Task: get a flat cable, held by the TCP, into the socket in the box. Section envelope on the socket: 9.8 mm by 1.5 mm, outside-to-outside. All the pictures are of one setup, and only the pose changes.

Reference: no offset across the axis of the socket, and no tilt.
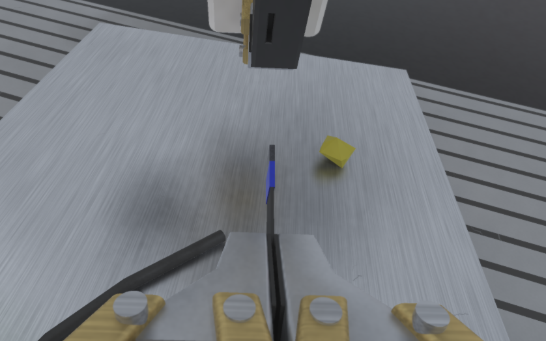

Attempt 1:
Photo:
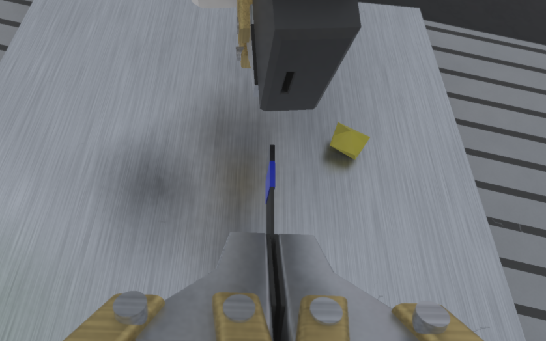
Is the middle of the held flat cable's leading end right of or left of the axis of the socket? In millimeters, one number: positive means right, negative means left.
-5.0
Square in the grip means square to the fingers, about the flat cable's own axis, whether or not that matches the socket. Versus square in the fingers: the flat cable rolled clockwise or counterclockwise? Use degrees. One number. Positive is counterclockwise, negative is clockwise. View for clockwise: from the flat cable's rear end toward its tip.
-0.6
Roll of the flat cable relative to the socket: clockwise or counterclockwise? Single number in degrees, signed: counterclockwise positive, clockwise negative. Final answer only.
-0.6
